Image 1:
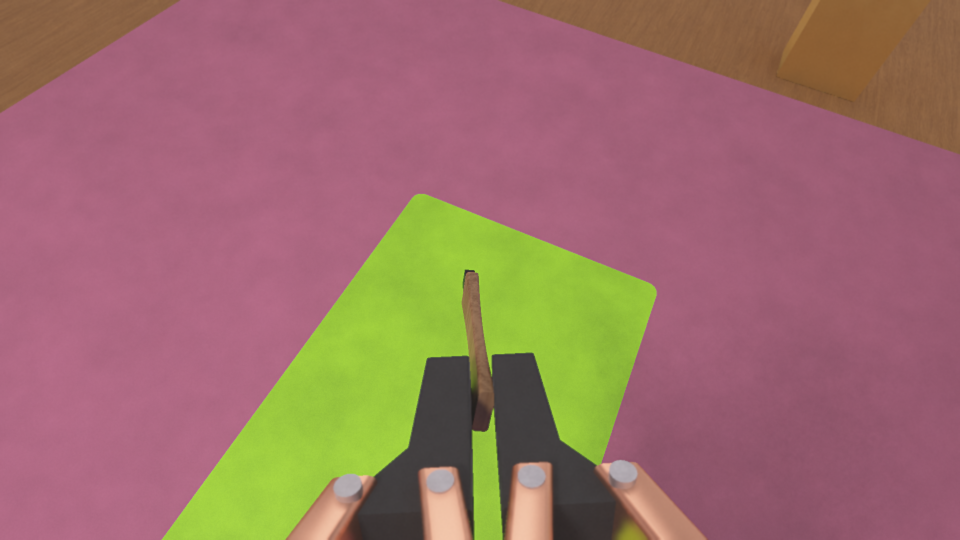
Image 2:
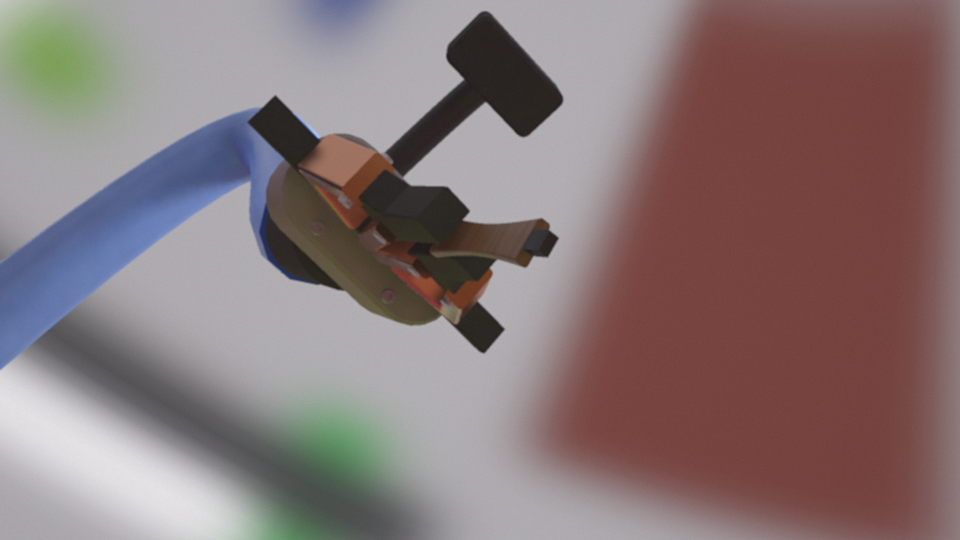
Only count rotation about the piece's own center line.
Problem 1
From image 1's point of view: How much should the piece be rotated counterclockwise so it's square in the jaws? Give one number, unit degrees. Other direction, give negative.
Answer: 10.8
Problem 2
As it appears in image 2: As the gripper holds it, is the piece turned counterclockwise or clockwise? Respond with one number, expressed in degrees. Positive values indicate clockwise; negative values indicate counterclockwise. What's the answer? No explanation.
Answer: -10.8
